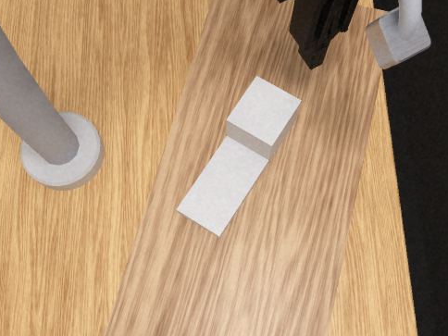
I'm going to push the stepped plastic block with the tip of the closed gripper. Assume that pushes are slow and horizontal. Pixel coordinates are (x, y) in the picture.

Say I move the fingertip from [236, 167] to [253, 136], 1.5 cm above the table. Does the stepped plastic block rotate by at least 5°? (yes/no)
no
